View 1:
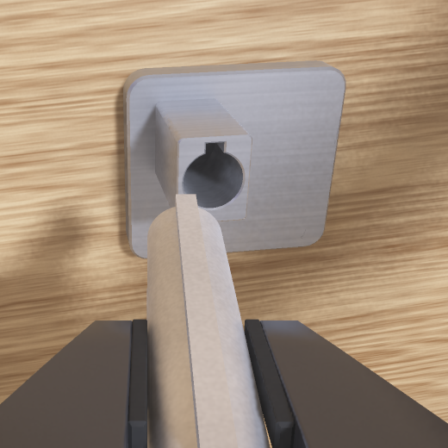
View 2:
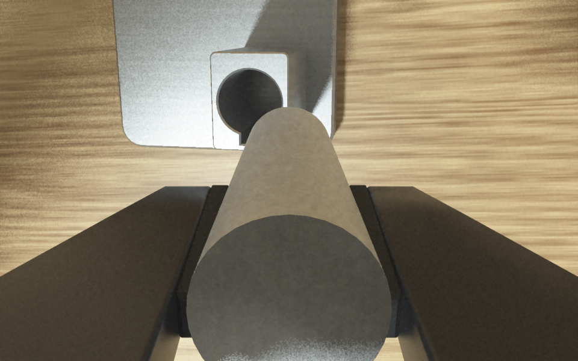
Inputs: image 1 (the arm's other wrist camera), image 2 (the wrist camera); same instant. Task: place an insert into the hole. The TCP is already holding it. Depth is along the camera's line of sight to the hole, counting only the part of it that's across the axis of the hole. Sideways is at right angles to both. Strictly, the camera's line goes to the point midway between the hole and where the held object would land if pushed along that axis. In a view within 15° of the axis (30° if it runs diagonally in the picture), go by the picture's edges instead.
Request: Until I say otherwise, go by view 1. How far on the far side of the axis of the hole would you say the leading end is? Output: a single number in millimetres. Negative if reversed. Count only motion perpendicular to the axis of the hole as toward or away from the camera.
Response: -10.6
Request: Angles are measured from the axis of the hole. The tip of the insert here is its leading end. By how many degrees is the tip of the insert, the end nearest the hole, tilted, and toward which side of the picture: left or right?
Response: 8° to the right
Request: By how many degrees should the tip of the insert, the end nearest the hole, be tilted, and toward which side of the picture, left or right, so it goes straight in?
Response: 8° to the left
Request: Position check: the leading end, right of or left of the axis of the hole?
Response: Left
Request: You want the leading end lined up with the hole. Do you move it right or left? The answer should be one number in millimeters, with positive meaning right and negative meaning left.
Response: 12.7
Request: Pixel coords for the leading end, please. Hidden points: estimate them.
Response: (184, 238)
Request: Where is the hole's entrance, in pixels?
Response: (213, 181)
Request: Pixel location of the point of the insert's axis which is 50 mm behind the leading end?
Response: (204, 415)
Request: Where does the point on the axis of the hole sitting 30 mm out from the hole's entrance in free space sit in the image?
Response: (246, 232)
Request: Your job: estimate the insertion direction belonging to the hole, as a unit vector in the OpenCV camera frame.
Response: [-0.12, -0.44, 0.89]
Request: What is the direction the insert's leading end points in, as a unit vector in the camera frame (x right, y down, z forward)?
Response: [0.03, -0.46, 0.89]
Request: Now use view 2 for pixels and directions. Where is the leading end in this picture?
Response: (289, 148)
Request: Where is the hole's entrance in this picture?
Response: (249, 102)
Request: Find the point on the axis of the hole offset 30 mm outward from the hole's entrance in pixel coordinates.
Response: (217, 121)
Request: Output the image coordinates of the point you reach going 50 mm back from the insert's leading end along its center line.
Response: (289, 241)
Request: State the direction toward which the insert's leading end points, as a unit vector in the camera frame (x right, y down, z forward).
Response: [0.00, -0.25, 0.97]
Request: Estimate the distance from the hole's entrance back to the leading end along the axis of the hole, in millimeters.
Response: 37.3 mm
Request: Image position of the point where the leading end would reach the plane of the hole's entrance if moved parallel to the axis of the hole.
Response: (311, 118)
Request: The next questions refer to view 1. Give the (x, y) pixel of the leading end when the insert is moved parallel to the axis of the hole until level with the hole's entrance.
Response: (156, 172)
